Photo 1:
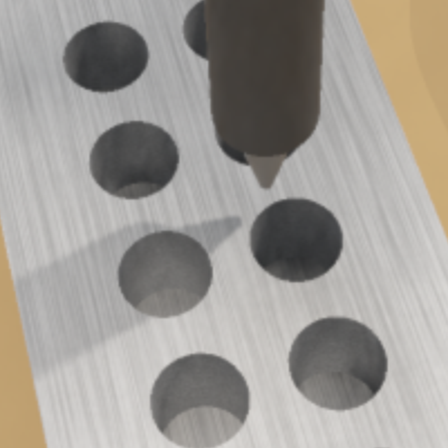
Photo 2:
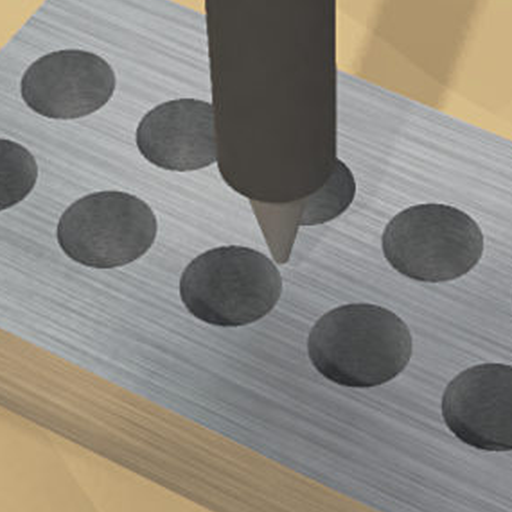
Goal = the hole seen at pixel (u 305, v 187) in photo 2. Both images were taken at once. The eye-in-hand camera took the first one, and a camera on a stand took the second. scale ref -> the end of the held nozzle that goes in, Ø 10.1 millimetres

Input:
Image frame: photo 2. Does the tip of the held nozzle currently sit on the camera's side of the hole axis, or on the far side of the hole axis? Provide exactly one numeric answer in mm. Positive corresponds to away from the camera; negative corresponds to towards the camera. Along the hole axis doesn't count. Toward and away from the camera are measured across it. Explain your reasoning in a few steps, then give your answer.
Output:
Photo 2: tip at (281, 258), hole at (305, 187)
Photo 1: tip at (266, 183), hole at (165, 273)
Let g be the gap along the axis, d the offset away from photo 2's camera, and s the offset to the right in photo 2
s ≈ -3.5 mm
In photo 2 it looks -9.0 mm out along the axis: 0.65 g + 0.76 d + 0.01 s = -9.0
In photo 1 it looks 10.6 mm out along the axis: 0.45 g - 0.57 d + 0.69 s = 10.6
Solving: g = 6.7 mm, d = -17.5 mm
=> -17.5
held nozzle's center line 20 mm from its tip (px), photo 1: (265, 107)
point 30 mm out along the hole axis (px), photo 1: (152, 165)
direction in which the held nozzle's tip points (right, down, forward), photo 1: [0.02, 0.63, 0.78]
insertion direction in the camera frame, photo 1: [0.02, 0.63, 0.77]
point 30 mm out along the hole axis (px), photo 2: (302, 30)
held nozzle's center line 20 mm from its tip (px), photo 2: (276, 154)
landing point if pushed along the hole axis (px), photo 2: (282, 290)
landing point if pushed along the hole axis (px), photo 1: (266, 206)
